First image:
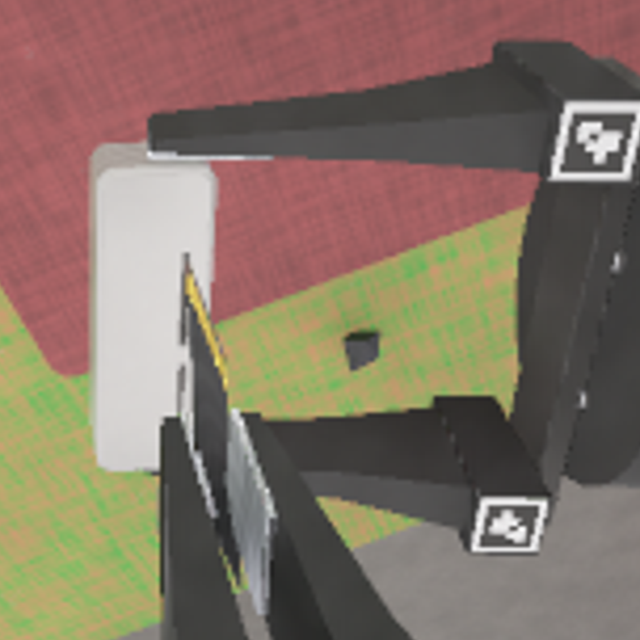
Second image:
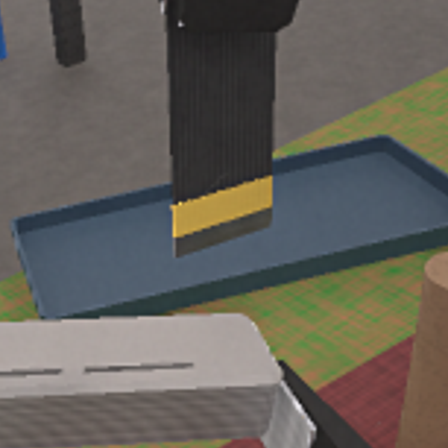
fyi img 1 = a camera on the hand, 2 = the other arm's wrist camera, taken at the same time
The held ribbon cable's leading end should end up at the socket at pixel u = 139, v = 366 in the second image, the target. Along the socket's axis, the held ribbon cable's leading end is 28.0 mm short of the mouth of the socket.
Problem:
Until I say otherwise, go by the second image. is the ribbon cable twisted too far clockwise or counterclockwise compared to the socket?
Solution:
counterclockwise
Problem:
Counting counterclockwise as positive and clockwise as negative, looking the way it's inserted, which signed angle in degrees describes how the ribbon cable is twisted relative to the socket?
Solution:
20.4°
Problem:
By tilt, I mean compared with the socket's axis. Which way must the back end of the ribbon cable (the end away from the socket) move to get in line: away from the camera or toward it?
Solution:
Toward it
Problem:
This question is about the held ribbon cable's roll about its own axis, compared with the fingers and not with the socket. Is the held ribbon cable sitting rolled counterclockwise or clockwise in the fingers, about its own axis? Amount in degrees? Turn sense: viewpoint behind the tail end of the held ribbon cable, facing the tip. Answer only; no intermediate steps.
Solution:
counterclockwise, 20.9 deg
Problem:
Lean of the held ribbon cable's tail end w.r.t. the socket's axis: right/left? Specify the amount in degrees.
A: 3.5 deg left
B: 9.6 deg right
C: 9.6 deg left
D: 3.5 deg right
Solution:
C
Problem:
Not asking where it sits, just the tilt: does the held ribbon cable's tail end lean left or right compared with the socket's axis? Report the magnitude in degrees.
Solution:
left, 9.6 deg
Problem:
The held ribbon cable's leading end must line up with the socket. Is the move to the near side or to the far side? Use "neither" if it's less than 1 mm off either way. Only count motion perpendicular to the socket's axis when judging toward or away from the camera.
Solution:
near side
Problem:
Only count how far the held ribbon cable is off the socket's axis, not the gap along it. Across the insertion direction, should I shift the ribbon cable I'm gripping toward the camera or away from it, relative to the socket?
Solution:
I should shift it toward the camera.
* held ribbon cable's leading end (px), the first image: [205, 309]
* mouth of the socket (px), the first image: [184, 301]
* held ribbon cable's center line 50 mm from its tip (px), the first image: [218, 513]
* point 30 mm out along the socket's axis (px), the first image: [210, 377]
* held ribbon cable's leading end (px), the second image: [223, 241]
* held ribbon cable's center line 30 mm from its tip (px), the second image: [223, 75]
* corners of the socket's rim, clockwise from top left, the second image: [83, 366], [192, 361], [194, 366], [84, 371]
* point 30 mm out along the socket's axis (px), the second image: [156, 237]
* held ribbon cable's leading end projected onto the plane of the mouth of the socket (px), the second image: [200, 360]
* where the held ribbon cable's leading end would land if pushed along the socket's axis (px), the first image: [181, 244]
